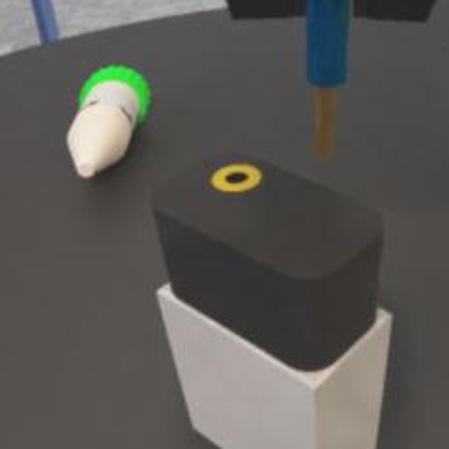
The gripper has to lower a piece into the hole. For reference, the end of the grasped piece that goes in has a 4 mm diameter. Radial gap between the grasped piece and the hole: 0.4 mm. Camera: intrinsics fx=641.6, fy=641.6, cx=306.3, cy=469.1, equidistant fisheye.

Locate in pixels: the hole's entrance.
(236,177)

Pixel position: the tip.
(324,155)

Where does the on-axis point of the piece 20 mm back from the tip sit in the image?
(326,69)

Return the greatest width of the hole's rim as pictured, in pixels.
24

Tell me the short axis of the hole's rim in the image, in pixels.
12

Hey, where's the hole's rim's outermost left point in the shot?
(224,178)

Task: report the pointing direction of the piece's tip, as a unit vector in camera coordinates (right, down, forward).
[0.00, 0.45, 0.89]

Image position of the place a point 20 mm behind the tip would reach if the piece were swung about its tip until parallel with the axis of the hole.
(324,66)

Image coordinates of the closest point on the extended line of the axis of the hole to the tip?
(235,168)

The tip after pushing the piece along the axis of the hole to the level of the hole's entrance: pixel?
(324,164)

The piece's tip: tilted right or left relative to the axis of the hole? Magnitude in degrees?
1° left

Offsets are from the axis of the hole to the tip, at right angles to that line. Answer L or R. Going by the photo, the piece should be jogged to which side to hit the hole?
L

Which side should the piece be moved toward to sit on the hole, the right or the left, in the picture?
left

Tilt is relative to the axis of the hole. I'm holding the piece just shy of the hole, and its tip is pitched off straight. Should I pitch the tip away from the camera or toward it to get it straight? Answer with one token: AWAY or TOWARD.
TOWARD

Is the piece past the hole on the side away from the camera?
Yes

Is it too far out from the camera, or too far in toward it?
Too far out from the camera, 3.2 mm.
